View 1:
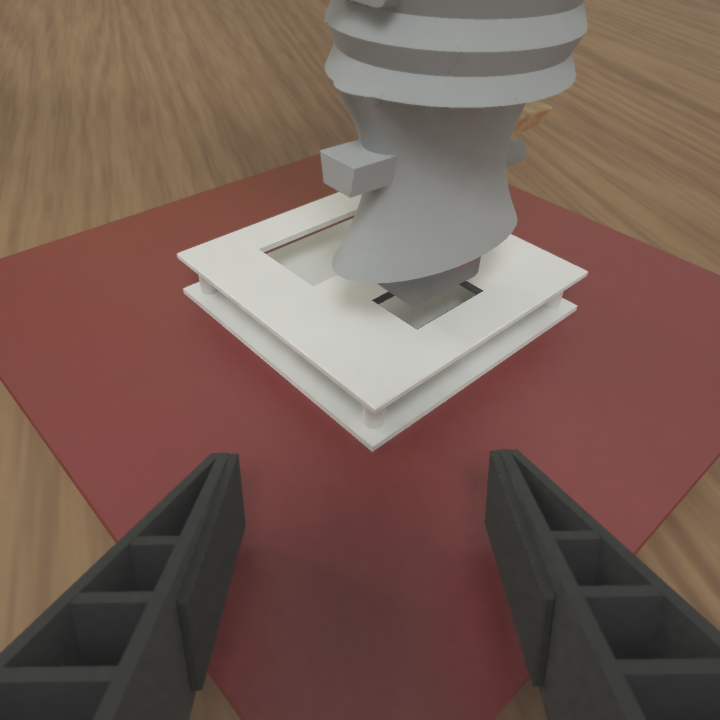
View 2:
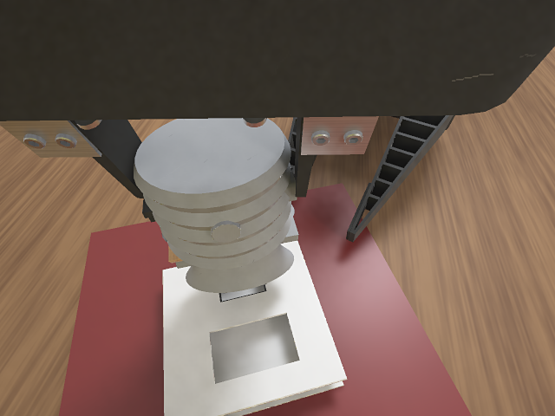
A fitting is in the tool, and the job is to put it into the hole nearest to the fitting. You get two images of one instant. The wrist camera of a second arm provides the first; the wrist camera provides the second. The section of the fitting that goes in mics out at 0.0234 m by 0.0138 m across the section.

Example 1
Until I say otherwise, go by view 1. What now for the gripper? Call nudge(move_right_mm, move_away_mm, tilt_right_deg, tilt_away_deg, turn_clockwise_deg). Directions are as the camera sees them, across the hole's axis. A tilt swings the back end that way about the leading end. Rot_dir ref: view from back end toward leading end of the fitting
nudge(1.2, 1.4, 0, -1, -2)
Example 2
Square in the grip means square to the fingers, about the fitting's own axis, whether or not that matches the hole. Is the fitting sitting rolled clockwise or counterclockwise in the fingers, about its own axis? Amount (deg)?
12° counterclockwise
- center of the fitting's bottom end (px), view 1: [425, 279]
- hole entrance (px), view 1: [428, 295]
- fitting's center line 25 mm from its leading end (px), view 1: [436, 185]
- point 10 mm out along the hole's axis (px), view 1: [432, 262]
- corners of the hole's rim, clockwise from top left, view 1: [376, 300], [438, 267], [479, 290], [416, 326]
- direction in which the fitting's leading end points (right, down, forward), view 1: [-0.04, 0.77, 0.64]
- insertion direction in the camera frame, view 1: [-0.03, 0.76, 0.65]
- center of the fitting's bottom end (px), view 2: [243, 278]
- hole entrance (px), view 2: [241, 283]
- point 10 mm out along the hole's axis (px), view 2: [239, 274]
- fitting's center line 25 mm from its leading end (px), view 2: [237, 253]
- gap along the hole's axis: 5.7 mm
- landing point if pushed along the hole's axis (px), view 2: [244, 283]
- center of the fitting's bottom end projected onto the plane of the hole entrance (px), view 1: [423, 298]
